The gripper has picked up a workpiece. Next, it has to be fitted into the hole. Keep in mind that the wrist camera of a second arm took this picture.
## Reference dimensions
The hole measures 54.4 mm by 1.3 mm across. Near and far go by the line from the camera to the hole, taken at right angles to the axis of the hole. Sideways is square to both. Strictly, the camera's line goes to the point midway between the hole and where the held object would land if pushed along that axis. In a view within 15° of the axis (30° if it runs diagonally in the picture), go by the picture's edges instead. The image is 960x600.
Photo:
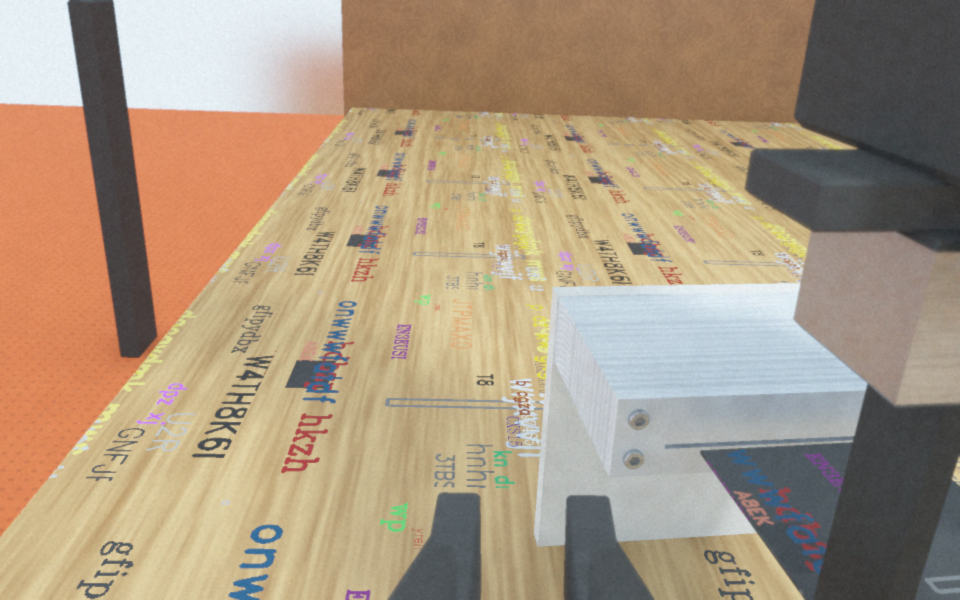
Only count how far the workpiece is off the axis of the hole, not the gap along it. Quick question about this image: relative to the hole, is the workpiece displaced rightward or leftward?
It's displaced rightward.
